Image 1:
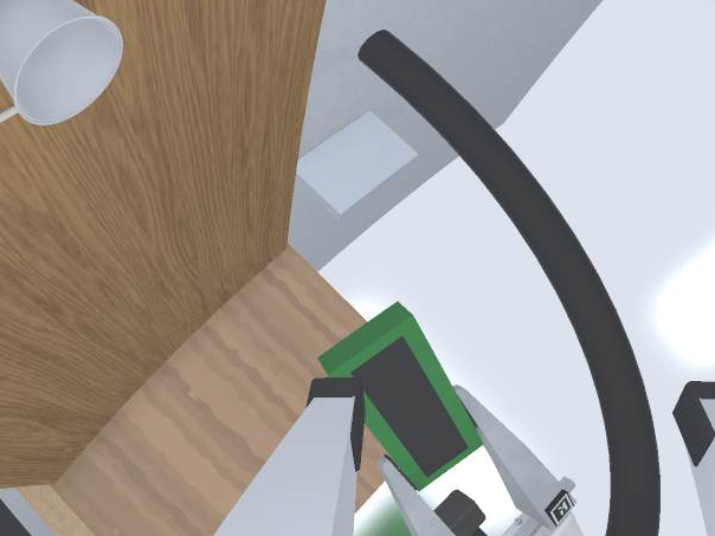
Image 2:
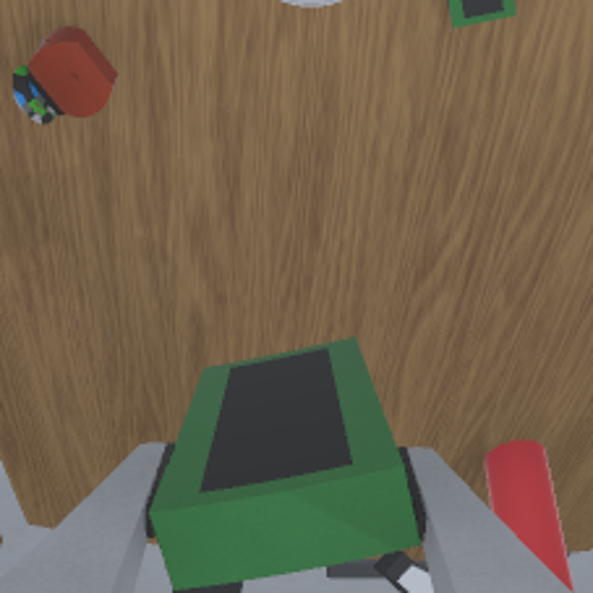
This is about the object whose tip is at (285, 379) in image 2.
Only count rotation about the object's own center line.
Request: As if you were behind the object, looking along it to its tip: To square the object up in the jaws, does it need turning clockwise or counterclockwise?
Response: Clockwise
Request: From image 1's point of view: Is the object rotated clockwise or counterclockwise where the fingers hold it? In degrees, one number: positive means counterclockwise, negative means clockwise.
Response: -13
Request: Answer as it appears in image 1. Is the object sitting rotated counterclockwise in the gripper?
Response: No
